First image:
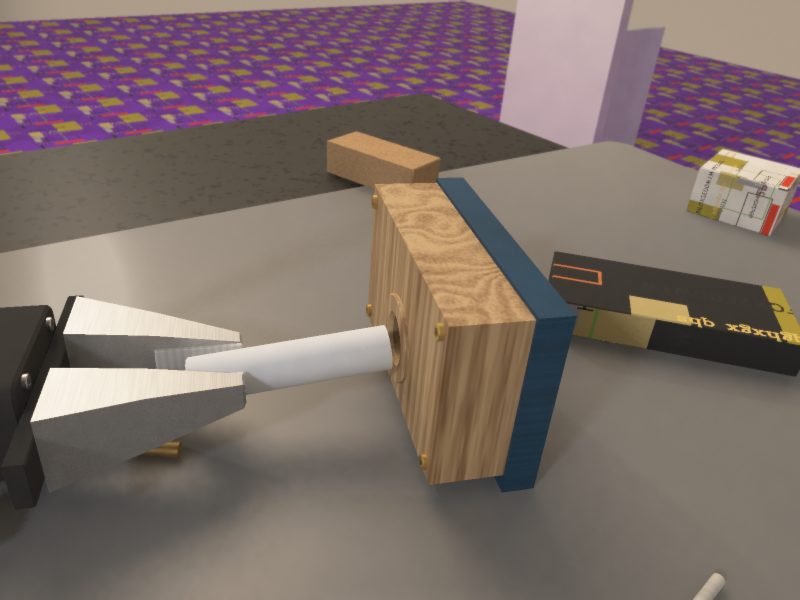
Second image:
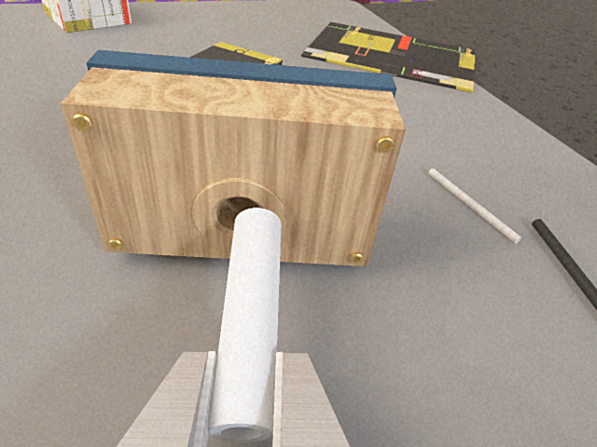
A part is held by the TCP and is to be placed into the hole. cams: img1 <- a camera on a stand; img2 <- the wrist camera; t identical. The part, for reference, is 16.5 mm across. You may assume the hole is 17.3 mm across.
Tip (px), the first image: (387, 347)
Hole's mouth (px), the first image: (393, 338)
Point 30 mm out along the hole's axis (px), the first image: (314, 344)
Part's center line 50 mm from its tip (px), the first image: (250, 370)
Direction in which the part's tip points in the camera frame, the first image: [0.97, -0.15, 0.18]
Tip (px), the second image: (258, 224)
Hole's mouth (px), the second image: (239, 218)
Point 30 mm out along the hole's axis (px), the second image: (230, 280)
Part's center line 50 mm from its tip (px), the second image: (247, 354)
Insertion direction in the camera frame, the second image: [0.00, -0.67, 0.74]
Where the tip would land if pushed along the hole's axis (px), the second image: (258, 216)
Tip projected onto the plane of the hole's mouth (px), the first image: (398, 346)
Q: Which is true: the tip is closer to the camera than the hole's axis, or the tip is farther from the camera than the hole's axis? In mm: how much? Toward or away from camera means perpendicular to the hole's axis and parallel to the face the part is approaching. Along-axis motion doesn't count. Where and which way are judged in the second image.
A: Closer, 2.0 mm
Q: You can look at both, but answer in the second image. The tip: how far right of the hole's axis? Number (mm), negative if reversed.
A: 7.0
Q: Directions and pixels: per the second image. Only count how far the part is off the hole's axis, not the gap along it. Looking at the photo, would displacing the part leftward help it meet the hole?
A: Yes
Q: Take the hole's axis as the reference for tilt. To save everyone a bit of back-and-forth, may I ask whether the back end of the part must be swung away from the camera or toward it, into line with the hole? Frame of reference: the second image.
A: Toward
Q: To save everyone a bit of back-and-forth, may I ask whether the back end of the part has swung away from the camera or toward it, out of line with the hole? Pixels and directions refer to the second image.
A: Away
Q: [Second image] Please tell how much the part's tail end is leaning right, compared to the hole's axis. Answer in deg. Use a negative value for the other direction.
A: 1
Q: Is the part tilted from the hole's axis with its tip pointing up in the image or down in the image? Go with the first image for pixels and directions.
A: Up
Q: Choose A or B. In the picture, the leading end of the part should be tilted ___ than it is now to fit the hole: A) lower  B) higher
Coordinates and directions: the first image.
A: A
